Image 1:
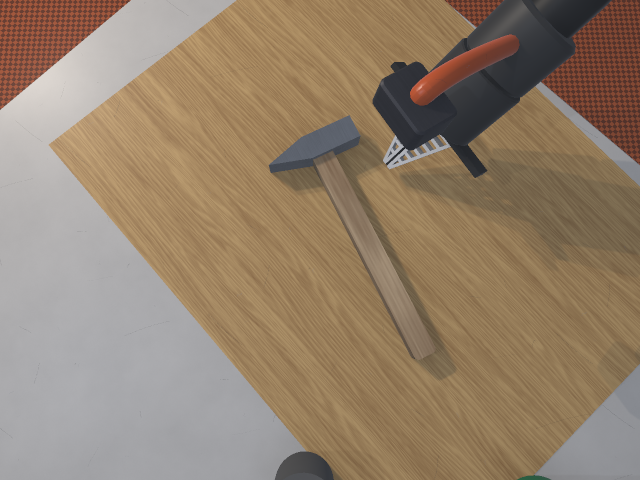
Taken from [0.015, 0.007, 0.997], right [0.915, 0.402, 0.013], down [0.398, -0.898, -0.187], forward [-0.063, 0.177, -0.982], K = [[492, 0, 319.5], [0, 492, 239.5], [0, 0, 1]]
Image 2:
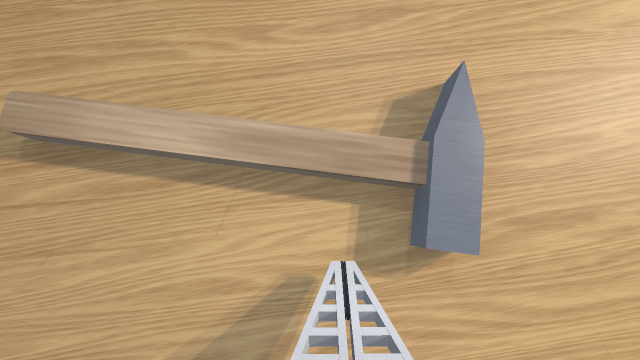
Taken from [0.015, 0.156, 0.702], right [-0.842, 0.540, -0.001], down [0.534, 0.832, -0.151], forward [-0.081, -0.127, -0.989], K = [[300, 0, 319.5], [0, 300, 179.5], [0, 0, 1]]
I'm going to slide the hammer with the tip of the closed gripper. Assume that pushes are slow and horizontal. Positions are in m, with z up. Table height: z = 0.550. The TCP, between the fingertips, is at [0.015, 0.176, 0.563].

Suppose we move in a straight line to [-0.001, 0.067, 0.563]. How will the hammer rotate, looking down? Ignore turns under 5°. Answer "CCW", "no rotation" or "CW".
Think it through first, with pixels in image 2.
The push goes from [342, 264] to [249, 56].
In image 2, it goes mostly up.
The center of mass is at [415, 170].
The push's line passes left of the center of mass.
Pushing up, left of the center of mass, turns it clockwise.
Answer: CW
